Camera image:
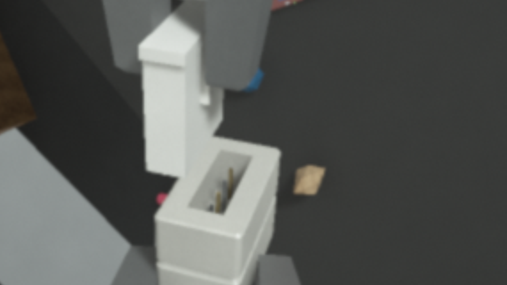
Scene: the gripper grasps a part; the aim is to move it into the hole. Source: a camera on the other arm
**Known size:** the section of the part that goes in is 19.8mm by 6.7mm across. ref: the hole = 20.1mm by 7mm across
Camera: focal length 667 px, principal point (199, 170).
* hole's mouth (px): (221, 180)
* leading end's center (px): (186, 144)
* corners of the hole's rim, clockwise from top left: (220, 149), (253, 156), (223, 215), (186, 207)
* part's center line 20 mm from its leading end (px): (186, 37)
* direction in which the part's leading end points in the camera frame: [-0.01, 0.82, 0.57]
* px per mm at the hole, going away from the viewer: 3.1
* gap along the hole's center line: 11.4 mm
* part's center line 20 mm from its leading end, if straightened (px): (186, 37)
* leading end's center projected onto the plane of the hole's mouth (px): (186, 197)

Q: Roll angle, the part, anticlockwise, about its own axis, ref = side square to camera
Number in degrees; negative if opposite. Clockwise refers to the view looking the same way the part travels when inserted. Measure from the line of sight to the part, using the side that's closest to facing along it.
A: -20

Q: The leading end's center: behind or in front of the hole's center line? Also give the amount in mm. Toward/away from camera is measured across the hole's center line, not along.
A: in front, 5.6 mm

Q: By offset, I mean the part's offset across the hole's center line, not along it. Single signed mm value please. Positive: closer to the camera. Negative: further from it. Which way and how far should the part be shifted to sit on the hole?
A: -5.6

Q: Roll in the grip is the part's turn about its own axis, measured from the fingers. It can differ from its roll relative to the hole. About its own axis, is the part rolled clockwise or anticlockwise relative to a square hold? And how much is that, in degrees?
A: 0°

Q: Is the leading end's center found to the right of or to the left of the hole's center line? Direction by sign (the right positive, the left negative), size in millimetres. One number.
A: -6.6

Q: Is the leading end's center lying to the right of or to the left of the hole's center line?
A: left

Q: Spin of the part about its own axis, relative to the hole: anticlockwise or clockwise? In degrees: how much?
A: 0°

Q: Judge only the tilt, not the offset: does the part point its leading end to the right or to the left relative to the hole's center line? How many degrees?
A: 0°

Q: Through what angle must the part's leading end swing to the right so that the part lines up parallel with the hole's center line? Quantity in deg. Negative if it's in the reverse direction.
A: 0
